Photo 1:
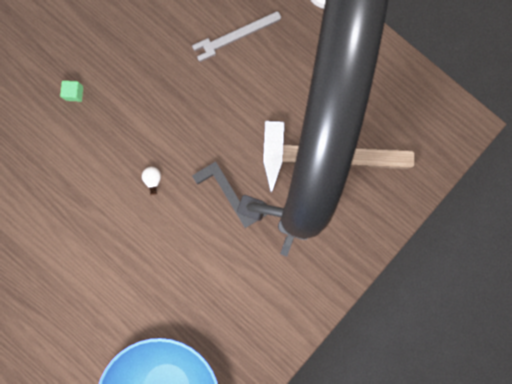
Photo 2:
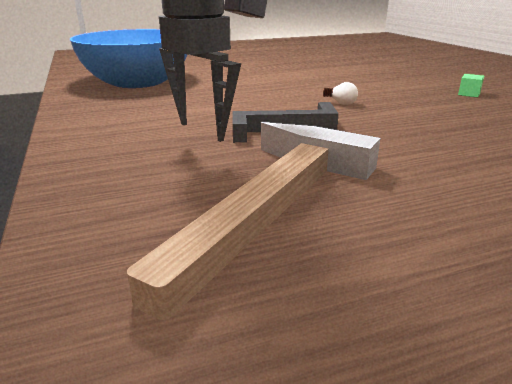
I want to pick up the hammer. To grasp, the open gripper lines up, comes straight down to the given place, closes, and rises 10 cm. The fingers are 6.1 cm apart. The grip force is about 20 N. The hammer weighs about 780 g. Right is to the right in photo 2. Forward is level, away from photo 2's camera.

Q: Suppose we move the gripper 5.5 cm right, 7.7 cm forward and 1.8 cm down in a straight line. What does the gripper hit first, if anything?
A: Nothing
